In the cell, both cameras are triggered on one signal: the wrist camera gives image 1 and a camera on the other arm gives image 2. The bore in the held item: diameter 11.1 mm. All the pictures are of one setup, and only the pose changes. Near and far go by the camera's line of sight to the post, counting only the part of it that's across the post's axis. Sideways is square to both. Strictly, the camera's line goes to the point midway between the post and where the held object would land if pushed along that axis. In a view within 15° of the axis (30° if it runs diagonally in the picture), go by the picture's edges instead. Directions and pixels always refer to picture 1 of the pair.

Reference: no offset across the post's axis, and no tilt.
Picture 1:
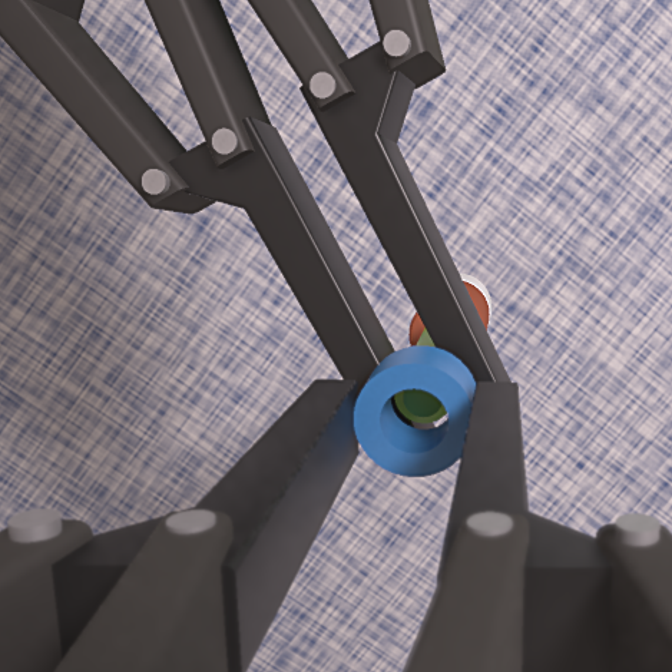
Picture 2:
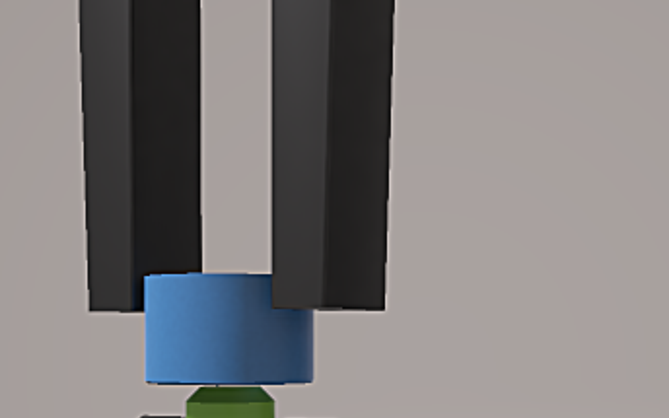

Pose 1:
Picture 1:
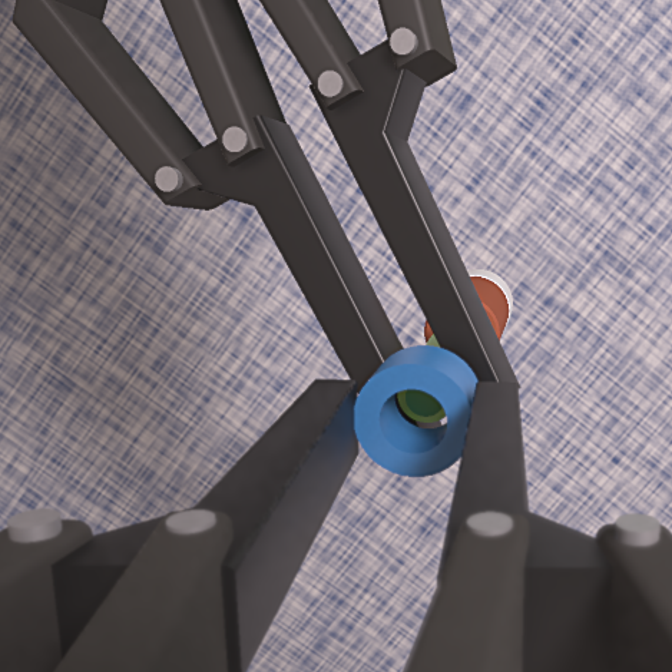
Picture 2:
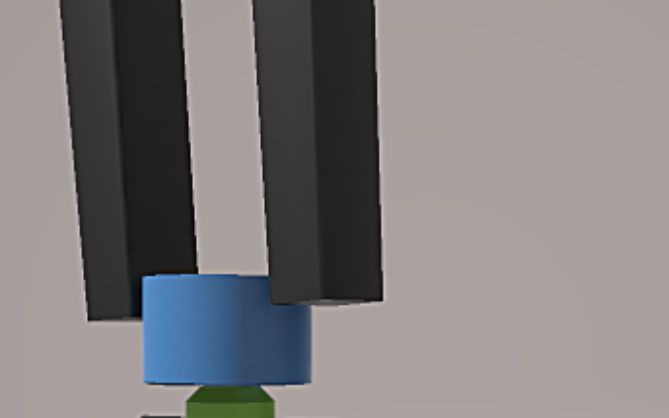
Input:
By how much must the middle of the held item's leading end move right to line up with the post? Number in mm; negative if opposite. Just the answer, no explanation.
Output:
-0.3
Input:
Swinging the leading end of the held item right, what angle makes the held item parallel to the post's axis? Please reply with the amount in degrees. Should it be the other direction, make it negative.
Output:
-0.2
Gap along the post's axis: 0.4 mm

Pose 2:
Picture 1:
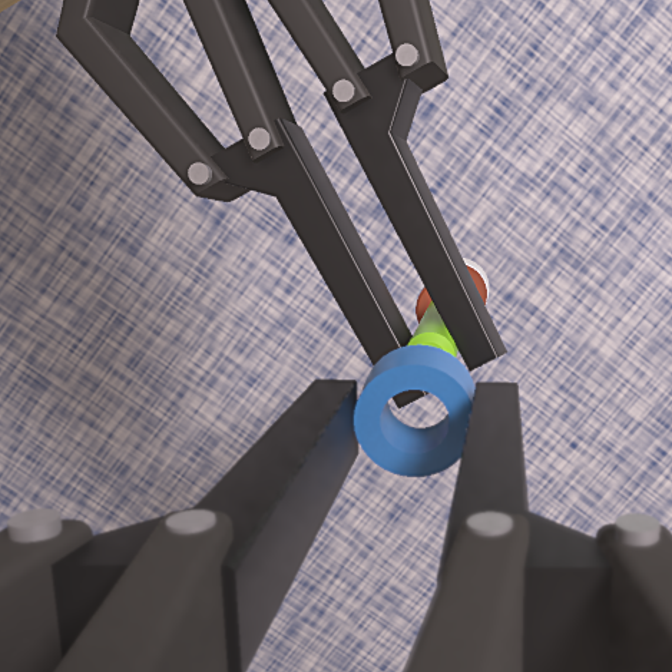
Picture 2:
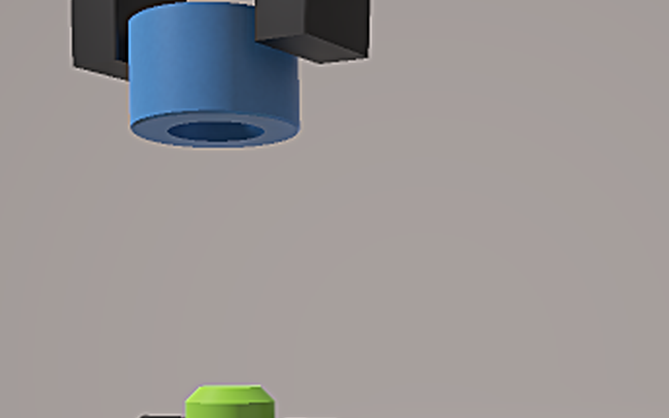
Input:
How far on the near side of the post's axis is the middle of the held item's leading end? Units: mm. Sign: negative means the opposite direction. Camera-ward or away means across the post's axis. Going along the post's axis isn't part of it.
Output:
1.1
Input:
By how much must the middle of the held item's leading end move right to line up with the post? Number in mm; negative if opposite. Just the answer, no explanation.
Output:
-1.2
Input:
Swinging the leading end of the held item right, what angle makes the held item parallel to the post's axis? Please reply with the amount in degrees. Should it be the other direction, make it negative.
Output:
3.0
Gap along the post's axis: 29.7 mm

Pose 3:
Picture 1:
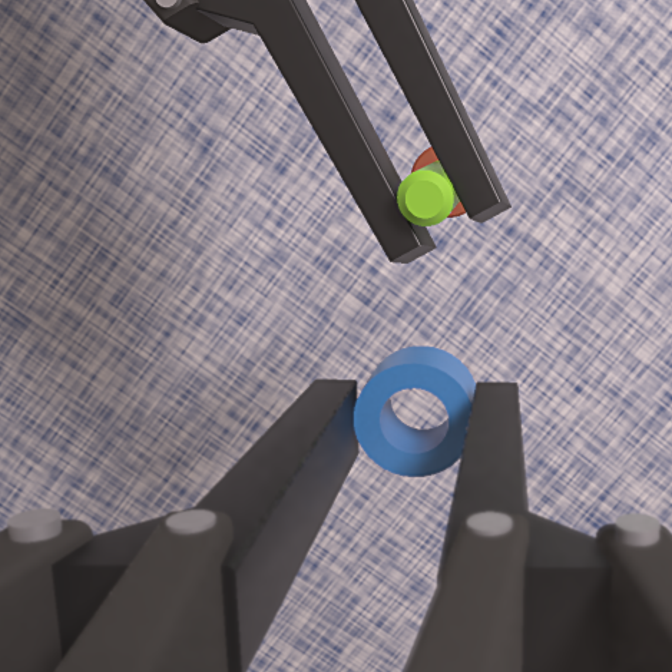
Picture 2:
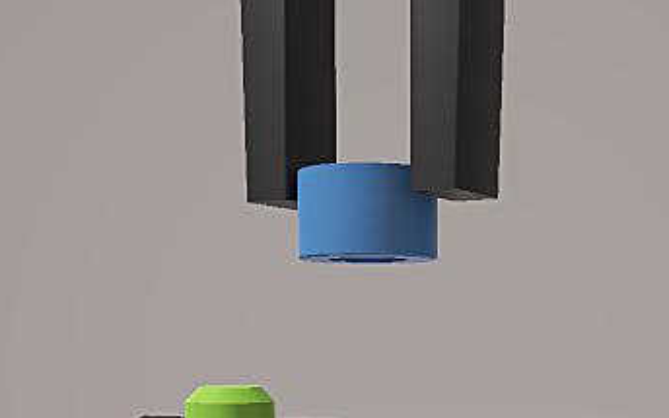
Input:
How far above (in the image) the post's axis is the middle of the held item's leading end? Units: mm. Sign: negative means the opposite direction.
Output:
-33.3
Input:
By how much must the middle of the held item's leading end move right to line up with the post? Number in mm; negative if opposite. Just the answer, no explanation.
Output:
-0.1
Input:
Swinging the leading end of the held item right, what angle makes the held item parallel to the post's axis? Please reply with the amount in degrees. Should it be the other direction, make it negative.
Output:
0.0
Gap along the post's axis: 16.7 mm

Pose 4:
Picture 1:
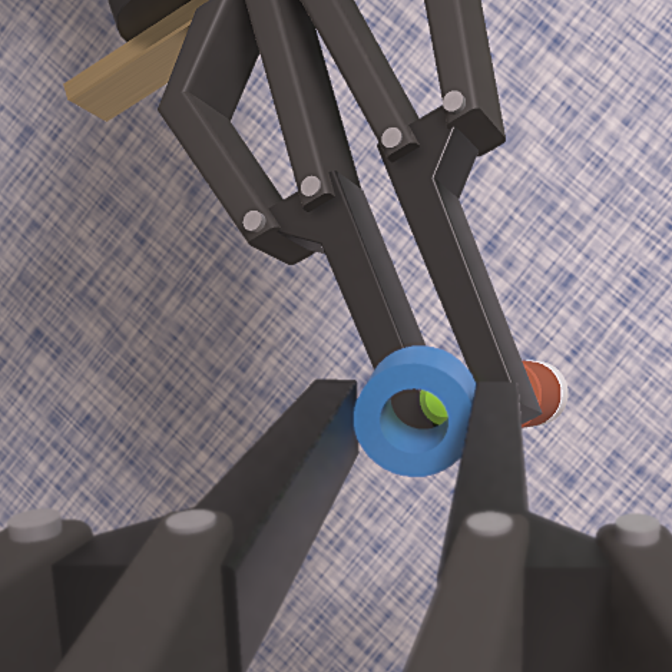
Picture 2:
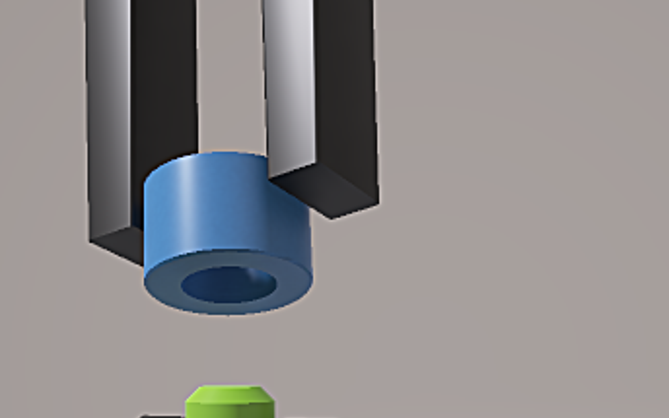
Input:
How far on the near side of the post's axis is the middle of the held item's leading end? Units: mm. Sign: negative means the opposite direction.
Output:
0.1
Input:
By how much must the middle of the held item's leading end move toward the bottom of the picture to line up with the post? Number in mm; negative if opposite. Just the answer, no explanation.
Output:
0.1
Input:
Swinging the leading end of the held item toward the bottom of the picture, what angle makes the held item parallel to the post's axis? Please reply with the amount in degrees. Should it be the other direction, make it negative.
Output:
16.7
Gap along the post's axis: 11.8 mm
